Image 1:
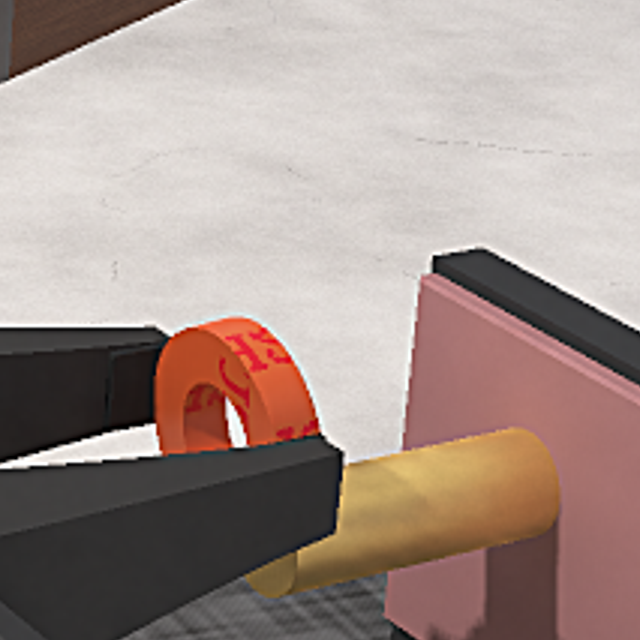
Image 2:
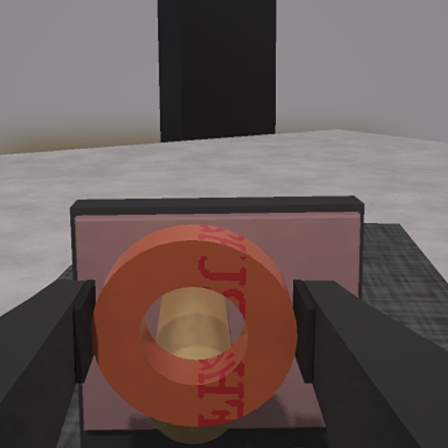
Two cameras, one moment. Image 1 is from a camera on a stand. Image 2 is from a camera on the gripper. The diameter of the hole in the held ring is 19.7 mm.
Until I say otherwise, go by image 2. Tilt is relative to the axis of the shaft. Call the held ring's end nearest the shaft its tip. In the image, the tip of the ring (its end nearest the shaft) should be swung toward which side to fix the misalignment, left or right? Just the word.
left
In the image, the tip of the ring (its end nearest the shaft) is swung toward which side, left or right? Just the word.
right
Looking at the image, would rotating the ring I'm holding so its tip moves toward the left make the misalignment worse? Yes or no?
No
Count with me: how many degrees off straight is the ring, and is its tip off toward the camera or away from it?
5 degrees, toward the camera.
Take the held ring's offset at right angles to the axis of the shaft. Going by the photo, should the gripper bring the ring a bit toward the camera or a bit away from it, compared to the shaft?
A bit away from the camera, 20 mm.
